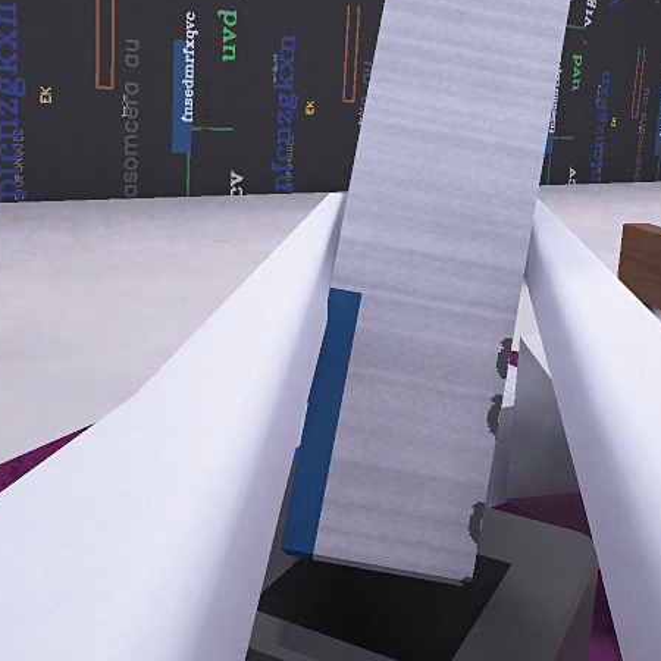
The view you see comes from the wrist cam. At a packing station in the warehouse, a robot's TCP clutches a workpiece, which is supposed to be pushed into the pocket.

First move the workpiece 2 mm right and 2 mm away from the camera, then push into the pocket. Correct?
No. That move goes the wrong way. Tilt the workpiece's back end 6.5° left and 15.3° towards the camera, pivoting on its tip. Turn it 23.4° clockwise, as seen from its back end. Shift the workpiece 2 mm right and 2 mm towards the camera. Then push it straight in.
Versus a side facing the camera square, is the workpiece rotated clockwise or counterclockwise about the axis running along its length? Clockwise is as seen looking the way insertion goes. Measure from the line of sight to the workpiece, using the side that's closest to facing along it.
Counterclockwise
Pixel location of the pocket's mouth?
(387, 584)
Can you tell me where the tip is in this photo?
(376, 546)
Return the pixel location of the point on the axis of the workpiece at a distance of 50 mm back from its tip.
(444, 173)
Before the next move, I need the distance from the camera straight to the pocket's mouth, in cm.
11.8 cm
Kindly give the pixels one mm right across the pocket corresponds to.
7.8
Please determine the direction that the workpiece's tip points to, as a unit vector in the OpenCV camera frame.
[-0.18, 0.98, -0.10]
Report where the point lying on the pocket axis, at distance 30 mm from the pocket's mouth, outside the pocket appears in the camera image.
(402, 361)
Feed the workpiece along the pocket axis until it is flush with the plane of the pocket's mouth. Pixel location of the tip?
(374, 574)
